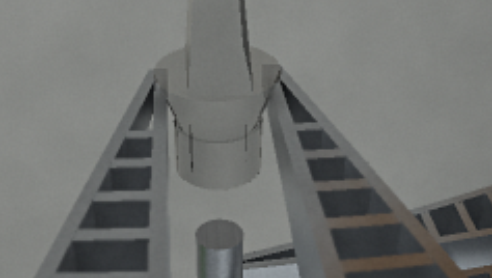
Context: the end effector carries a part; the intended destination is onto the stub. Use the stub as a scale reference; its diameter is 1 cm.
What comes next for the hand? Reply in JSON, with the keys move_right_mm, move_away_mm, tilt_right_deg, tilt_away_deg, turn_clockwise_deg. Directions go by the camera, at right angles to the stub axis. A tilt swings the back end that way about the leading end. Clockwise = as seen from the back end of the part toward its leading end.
{"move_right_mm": 0.0, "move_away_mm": 0.0, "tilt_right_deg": 0, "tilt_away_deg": 0, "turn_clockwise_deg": 0}
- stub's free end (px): (219, 234)
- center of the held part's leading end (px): (218, 165)
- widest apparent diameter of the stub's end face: 48 px
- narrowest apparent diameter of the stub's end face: 30 px
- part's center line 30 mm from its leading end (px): (216, 24)
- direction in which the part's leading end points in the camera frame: [0.04, 0.91, 0.42]
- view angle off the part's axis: 55°
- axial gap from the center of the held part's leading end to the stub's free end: 17.4 mm
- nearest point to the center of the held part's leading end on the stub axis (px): (218, 165)
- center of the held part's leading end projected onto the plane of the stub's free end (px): (219, 234)
